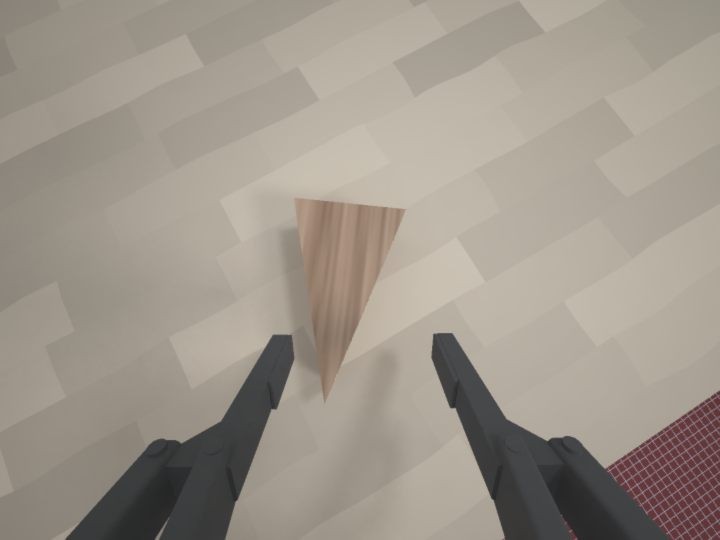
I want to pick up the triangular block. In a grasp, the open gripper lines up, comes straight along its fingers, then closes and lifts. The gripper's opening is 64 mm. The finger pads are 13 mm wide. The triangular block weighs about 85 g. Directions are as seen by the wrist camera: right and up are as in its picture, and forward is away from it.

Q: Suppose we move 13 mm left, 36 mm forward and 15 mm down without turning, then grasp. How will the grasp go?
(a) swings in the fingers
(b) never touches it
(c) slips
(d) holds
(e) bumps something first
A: d

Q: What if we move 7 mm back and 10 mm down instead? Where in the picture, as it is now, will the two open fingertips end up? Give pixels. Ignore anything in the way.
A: (289, 373) and (435, 372)

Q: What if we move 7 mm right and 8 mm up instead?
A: (308, 329) and (446, 328)
